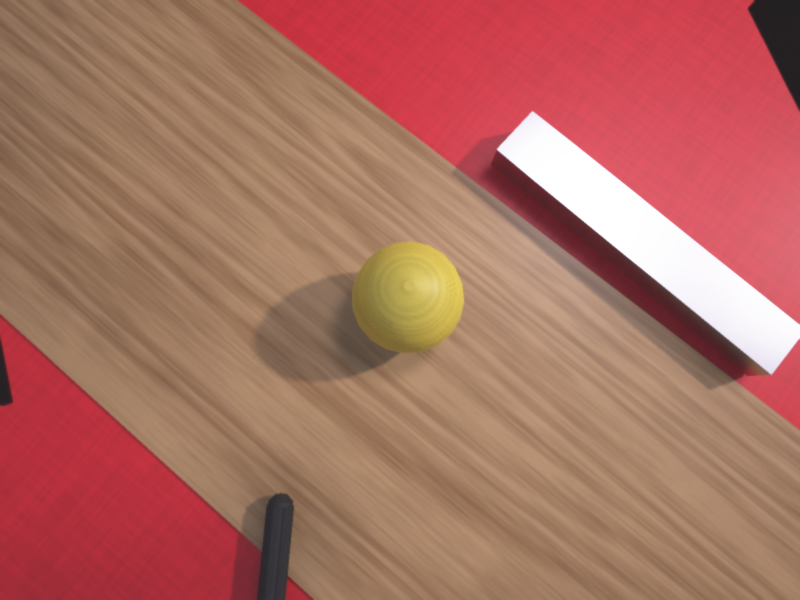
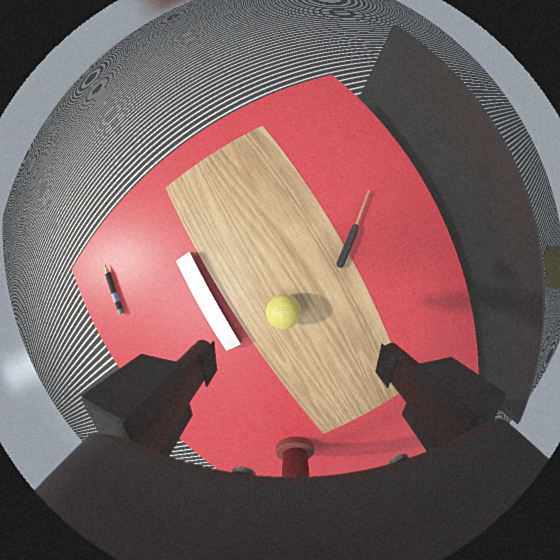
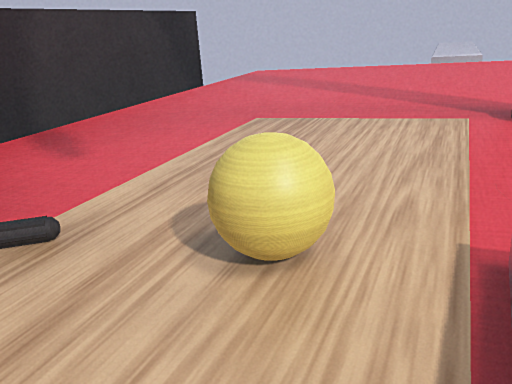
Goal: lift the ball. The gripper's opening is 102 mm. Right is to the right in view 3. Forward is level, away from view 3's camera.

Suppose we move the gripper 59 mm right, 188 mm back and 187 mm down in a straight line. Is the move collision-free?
Yes.
